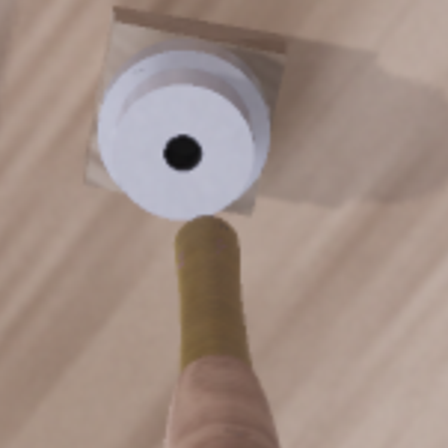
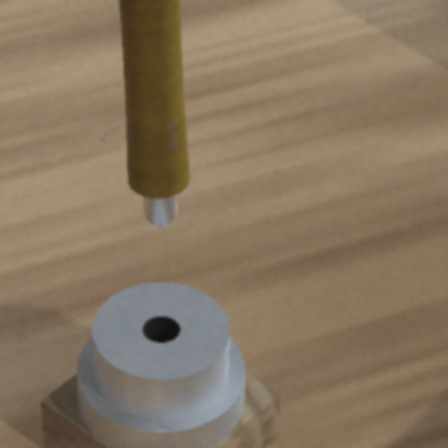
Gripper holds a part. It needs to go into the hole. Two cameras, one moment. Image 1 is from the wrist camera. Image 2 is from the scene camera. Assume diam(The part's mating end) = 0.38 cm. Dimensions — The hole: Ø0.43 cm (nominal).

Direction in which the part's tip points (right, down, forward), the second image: [-0.04, 0.67, 0.74]
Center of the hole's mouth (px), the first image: [183, 153]

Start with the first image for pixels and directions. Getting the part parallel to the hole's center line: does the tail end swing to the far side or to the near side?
Far side

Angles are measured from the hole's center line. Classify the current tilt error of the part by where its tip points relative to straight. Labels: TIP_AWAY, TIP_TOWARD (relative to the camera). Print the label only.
TIP_AWAY
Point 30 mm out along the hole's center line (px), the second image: [162, 123]

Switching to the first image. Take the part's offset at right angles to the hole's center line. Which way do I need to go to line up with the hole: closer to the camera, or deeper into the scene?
Closer to the camera.

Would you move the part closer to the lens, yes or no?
Yes
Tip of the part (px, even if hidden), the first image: [205, 228]
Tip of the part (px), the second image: [160, 217]
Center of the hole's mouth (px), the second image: [161, 329]

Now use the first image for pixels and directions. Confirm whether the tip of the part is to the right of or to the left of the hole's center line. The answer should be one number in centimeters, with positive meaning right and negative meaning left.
0.27

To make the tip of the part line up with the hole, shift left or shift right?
Left

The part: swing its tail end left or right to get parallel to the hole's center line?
Left

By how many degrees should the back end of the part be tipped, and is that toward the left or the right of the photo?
2°, toward the left.
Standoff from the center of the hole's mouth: 1.29 cm
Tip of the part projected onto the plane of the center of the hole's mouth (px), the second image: [160, 300]
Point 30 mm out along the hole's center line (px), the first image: [177, 252]
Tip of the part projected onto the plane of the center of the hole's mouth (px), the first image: [206, 187]

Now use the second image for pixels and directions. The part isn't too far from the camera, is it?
Yes, it is.

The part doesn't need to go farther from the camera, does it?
No, it doesn't.
